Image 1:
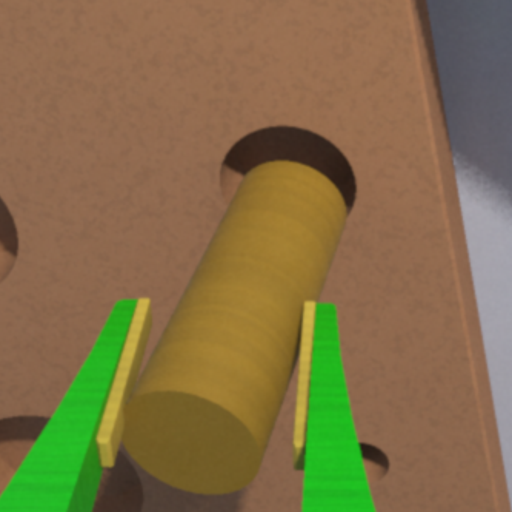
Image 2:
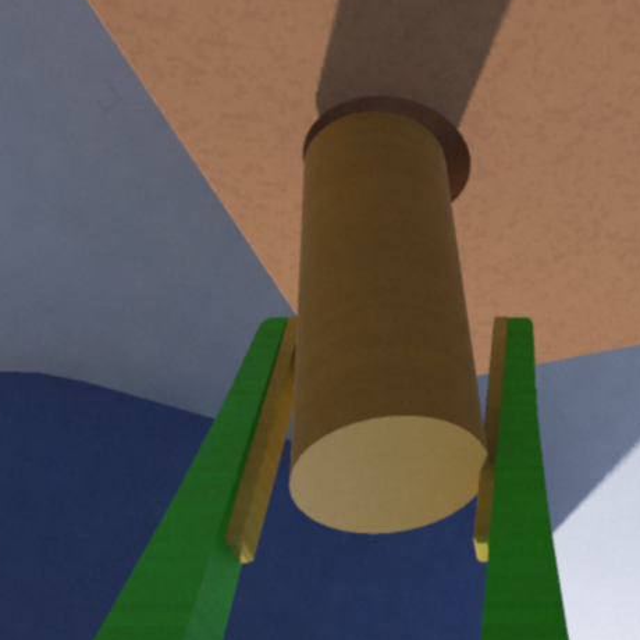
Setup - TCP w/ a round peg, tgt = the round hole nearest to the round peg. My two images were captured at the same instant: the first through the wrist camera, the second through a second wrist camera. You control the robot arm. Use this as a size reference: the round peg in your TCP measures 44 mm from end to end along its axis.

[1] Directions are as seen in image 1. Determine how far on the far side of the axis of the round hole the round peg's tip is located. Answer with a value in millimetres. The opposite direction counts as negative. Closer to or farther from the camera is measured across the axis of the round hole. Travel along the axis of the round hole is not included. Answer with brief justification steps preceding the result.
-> Image 1: tip at [291, 208], round hole at [287, 185]
Image 2: tip at [375, 169], round hole at [388, 162]
Let g be the gap along the axis, d the offset away from image 1's camera, and s the offset to the right in image 1
s ≈ 1.3 mm
In image 1 it looks 3.1 mm out along the axis: 0.57 g + 0.83 d - 0.01 s = 3.1
In image 2 it looks 1.0 mm out along the axis: 0.65 g - 0.76 d + 0.02 s = 1.0
Solving: g = 3.3 mm, d = 1.5 mm
=> 1.5

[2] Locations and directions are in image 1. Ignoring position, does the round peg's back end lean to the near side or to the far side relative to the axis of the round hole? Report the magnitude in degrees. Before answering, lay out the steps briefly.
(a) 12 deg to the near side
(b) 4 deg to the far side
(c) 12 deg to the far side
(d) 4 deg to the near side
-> If it were straight, the round peg would be seen about 36° from end-on
It's seen about 40° from end-on
Its back end leans 40 - 36 = 4° to the far side, so its tip points to the near side
=> b

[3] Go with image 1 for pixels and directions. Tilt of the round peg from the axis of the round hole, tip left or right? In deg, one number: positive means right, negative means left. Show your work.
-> Tip at [291, 208]
30 mm back along its center line: [227, 354]
If it were straight, that would be at [257, 349]
The difference has a component of 27.9 px left
At about 8.22 px/mm, that's 27.9 / 8.22 = 3.4 mm
Its back end leans asin(3.4 / 30) = 7° that way, so its tip points right
=> 7

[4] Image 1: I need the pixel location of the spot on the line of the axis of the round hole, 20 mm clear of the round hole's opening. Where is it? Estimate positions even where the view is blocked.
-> [266, 269]

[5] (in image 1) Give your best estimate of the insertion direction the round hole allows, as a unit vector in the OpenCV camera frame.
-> [0.09, -0.50, 0.86]

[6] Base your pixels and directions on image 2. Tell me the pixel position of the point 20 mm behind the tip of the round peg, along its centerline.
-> [381, 283]

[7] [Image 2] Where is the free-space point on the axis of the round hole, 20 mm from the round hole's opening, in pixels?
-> [373, 280]

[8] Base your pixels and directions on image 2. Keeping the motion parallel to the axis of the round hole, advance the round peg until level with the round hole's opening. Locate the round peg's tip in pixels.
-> [378, 152]

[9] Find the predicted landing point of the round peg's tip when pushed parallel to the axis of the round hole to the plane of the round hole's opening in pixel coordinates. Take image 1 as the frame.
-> [294, 196]

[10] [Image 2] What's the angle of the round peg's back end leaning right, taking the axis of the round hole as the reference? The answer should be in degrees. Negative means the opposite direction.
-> 6

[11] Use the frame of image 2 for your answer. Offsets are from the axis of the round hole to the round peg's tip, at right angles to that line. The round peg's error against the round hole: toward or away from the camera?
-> Toward

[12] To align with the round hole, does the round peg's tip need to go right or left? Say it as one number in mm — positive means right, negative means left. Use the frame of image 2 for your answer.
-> 1.3
